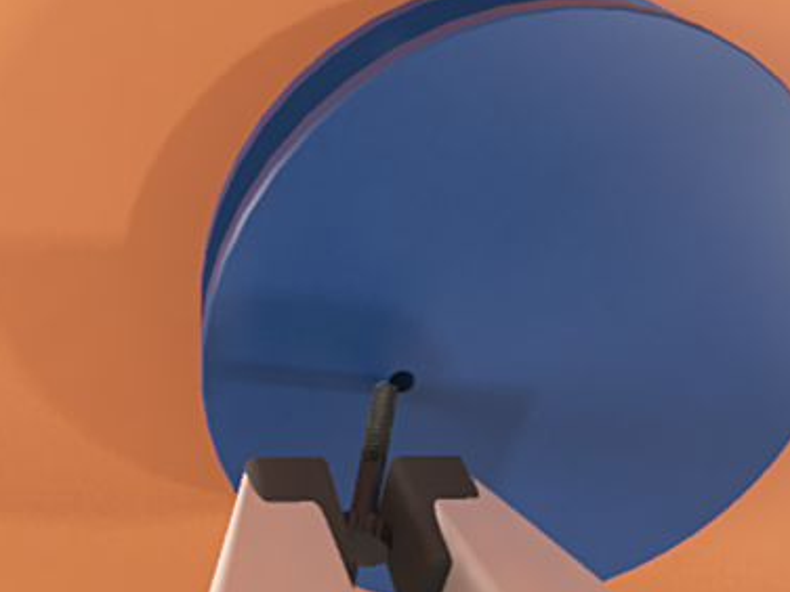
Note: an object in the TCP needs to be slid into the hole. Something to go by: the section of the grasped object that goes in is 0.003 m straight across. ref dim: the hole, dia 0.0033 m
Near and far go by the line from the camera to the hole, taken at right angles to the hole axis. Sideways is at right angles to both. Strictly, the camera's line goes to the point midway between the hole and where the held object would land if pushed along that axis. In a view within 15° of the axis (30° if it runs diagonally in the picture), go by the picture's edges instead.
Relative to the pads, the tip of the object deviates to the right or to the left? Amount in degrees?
19 deg right

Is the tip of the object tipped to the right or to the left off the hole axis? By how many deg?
19 deg right

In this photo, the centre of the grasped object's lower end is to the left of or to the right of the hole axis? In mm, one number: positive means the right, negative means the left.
-2
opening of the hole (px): (401, 381)
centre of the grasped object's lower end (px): (385, 390)
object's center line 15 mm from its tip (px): (366, 493)
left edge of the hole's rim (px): (388, 385)
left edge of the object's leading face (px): (373, 391)
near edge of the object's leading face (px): (382, 381)
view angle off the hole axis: 38 deg
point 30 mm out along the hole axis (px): (456, 578)
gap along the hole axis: 1 mm
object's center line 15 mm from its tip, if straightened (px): (409, 478)
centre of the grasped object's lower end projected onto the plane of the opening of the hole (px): (384, 387)
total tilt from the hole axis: 20 deg
